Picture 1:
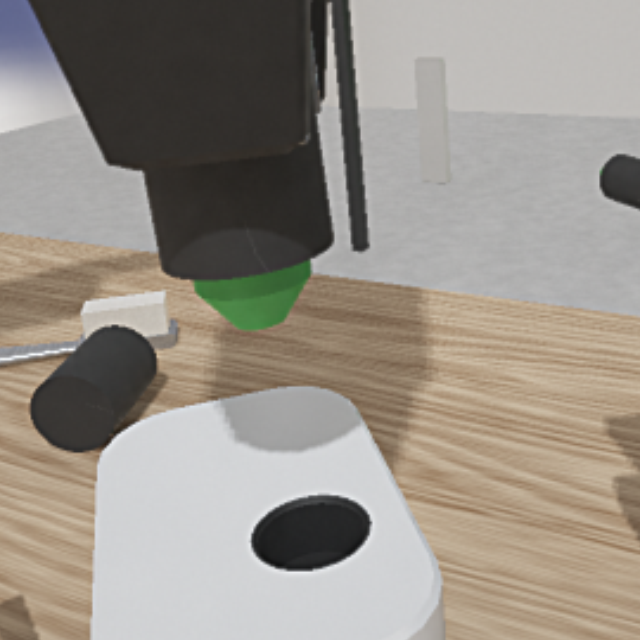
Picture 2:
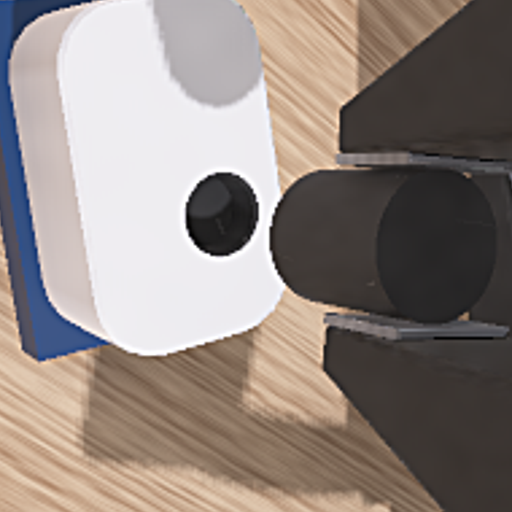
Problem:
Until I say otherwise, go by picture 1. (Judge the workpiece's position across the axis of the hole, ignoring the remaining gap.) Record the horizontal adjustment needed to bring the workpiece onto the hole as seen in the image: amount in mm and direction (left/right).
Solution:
2.9 mm right
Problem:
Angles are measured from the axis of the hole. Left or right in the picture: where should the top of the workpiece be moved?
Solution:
Right
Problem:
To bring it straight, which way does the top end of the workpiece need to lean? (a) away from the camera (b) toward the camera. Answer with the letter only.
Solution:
b
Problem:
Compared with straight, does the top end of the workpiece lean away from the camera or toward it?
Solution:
away
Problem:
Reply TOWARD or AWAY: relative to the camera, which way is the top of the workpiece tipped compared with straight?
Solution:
AWAY
